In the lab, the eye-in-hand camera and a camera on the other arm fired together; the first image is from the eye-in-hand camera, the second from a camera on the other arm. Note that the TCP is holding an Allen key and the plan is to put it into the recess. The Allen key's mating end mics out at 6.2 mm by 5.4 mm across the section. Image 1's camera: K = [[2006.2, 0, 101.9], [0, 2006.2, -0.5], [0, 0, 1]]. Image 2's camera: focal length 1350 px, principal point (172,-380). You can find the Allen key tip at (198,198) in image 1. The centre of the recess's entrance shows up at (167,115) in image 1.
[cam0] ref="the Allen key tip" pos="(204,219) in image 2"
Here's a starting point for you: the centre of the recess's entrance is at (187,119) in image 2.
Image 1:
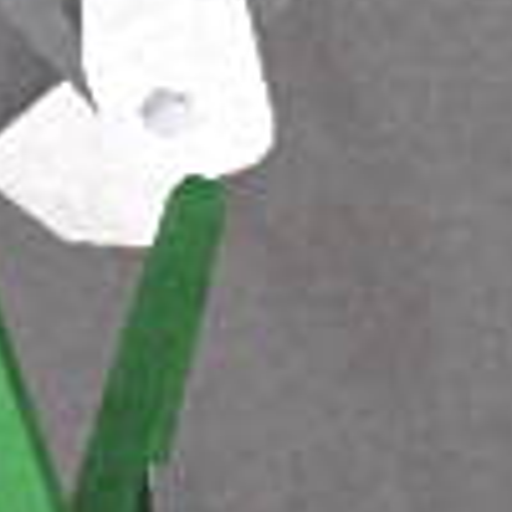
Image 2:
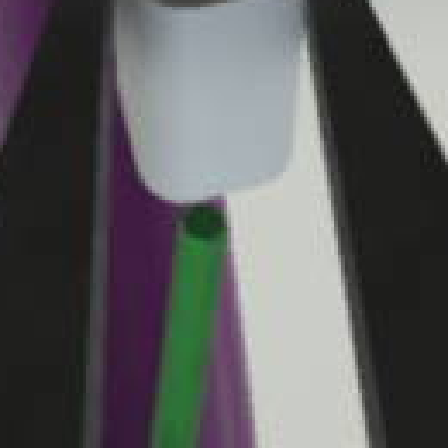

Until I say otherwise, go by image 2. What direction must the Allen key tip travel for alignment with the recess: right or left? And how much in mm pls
Left, 2.2 mm

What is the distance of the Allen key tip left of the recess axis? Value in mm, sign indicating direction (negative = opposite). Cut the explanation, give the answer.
-2.2

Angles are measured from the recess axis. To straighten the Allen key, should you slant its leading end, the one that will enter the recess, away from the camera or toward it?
toward

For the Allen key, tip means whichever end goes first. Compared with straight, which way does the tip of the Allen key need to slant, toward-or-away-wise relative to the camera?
Toward the camera

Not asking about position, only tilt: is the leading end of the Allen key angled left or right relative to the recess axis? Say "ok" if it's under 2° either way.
Right

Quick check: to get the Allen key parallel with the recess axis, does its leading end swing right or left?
Left
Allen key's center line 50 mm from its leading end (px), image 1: (129,445)
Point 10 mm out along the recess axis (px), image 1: (172,156)
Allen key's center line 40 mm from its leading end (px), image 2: (176,422)
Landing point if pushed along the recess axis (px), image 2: (207,118)
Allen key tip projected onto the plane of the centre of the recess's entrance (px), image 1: (186,106)
